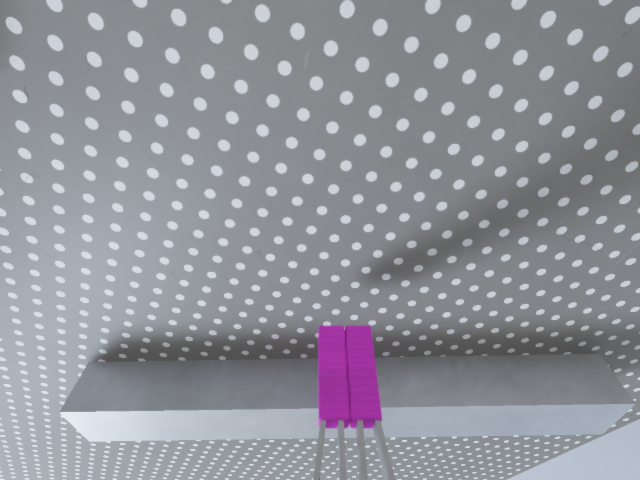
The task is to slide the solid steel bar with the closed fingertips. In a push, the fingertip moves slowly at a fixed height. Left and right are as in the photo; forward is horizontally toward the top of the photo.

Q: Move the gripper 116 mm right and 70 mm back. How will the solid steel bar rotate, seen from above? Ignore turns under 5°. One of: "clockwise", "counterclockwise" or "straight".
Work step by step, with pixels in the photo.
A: The push goes from (344, 330) to (561, 415).
In the photo, it goes mostly right.
The center of mass is at (342, 397). Projected to the push's height, it's at (342, 403).
The push's line passes above the center of mass.
Pushing right, above the center of mass, turns it clockwise.
Answer: clockwise
